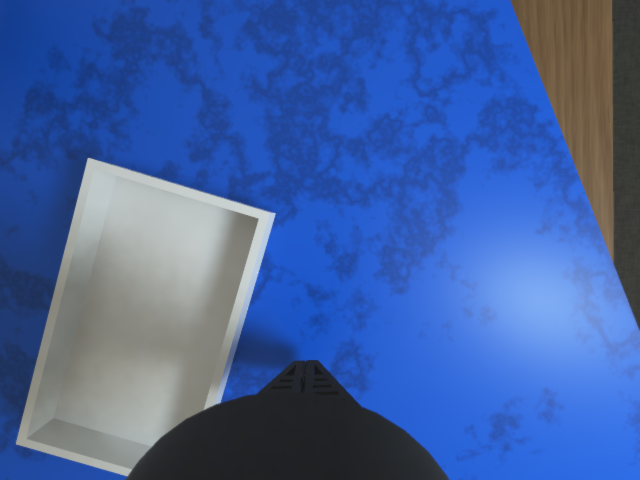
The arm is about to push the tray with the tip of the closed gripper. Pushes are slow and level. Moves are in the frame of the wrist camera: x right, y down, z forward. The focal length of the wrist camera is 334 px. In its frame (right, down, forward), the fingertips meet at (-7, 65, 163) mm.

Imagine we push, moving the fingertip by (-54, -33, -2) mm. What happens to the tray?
It slides, and turns counterclockwise by about 20° (seen from above).

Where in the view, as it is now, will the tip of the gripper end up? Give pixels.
(195, 305)

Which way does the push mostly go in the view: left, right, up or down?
left

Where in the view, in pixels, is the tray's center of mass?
(154, 322)

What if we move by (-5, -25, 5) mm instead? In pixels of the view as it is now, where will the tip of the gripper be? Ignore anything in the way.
(297, 318)
